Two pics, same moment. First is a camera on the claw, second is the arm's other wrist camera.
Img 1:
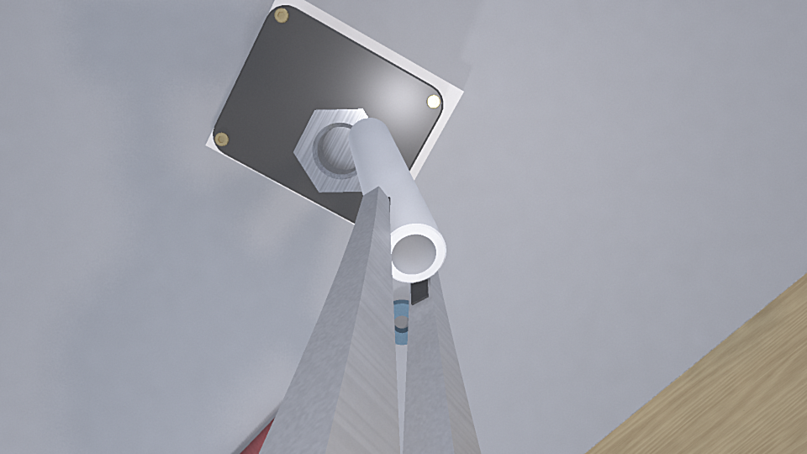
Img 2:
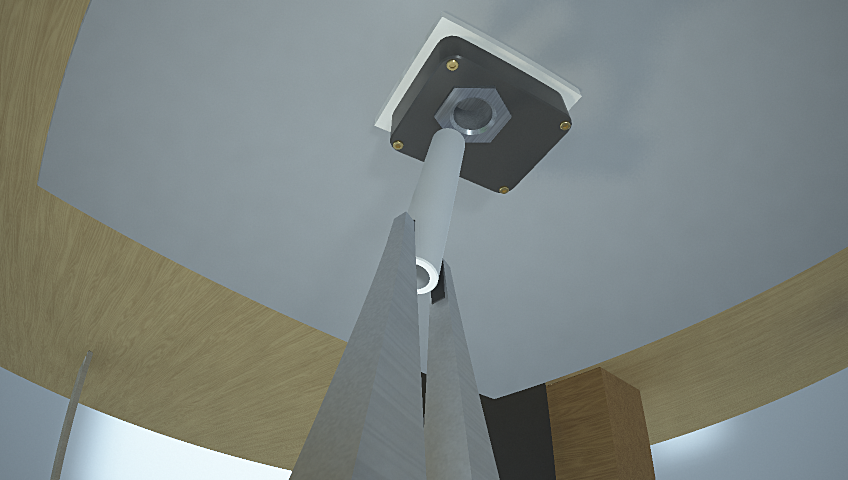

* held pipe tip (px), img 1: (369, 138)
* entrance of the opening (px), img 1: (340, 151)
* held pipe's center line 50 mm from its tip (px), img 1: (387, 185)
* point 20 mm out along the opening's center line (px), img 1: (335, 155)
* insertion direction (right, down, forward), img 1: [0.00, -0.21, 0.98]
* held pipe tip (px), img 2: (448, 143)
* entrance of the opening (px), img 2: (473, 116)
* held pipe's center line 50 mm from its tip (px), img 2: (433, 198)
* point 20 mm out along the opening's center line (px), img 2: (476, 141)
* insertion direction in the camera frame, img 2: [0.00, -0.78, 0.62]
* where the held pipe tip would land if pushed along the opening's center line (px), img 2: (447, 126)
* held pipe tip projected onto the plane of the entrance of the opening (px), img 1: (371, 136)
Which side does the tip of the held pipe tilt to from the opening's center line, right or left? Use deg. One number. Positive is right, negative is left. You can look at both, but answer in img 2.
7
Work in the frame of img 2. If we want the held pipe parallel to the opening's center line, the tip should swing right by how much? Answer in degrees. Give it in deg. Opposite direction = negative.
-7
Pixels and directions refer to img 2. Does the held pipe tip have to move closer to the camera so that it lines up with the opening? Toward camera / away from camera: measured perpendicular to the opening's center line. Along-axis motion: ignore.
yes
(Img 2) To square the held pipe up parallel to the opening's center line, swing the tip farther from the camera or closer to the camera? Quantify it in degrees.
closer, 14°
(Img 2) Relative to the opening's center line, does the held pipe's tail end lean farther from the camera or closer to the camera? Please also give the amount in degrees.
closer, 14°
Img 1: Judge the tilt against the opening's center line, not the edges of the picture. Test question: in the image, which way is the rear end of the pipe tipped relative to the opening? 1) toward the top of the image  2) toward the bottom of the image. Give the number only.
2
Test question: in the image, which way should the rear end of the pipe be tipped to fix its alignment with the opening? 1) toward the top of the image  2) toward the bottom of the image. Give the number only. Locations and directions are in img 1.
1
